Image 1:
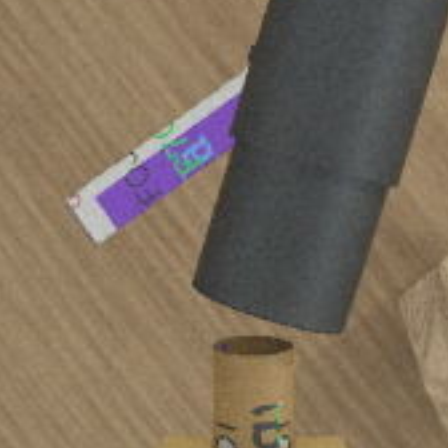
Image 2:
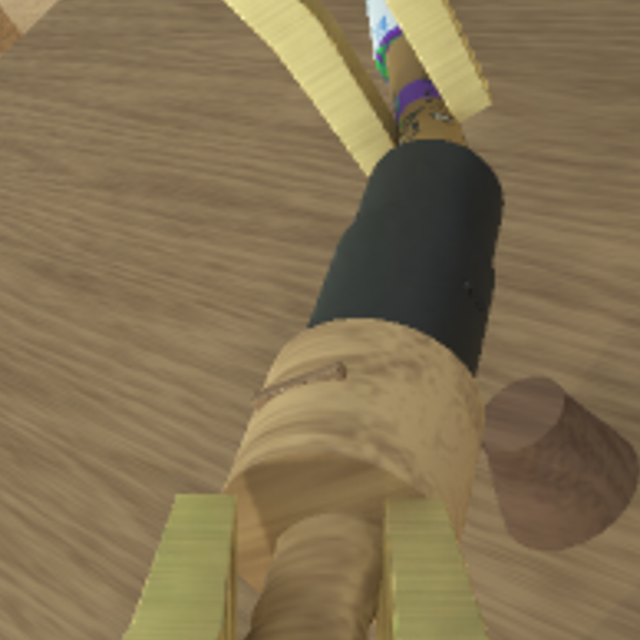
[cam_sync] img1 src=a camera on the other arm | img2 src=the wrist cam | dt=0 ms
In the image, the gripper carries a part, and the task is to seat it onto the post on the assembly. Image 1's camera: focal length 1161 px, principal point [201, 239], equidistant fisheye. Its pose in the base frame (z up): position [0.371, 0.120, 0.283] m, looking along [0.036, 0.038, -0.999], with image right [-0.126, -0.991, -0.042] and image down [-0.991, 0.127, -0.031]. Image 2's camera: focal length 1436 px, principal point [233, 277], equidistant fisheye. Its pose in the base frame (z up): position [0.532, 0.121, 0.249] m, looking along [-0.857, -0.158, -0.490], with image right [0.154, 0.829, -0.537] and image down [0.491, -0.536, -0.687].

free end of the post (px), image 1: [252, 345]
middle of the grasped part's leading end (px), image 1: [267, 308]
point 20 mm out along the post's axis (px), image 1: [252, 173]
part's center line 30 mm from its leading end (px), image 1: [343, 60]
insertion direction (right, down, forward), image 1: [0.01, 0.99, 0.17]
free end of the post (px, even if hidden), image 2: [439, 173]
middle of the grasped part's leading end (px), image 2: [435, 197]
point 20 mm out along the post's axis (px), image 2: [452, 228]
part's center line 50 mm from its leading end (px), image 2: [363, 448]
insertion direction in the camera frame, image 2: [0.05, -0.41, 0.91]
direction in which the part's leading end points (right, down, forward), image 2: [0.27, -0.58, 0.77]
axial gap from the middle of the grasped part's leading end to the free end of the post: 4 mm
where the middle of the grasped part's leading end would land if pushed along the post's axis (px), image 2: [433, 186]
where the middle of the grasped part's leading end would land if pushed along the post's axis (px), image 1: [267, 342]
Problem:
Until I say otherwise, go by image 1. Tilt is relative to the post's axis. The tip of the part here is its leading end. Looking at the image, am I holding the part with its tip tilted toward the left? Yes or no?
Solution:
Yes
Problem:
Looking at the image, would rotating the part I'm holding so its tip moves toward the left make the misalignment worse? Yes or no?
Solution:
Yes
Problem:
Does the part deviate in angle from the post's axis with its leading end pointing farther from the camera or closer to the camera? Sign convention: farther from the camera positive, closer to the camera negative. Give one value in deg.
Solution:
-4.1
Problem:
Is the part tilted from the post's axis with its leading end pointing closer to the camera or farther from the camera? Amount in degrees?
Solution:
closer, 4.1 degrees
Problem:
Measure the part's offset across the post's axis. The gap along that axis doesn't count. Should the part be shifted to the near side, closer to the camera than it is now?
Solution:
Yes
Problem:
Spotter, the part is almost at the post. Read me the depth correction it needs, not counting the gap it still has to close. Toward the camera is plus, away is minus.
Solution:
+1 mm
